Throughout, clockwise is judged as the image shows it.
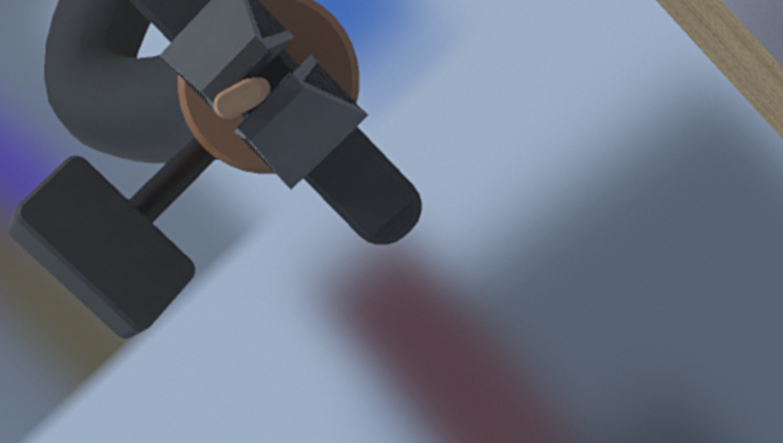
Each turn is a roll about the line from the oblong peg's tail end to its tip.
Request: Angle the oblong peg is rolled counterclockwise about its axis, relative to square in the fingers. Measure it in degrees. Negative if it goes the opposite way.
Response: -17
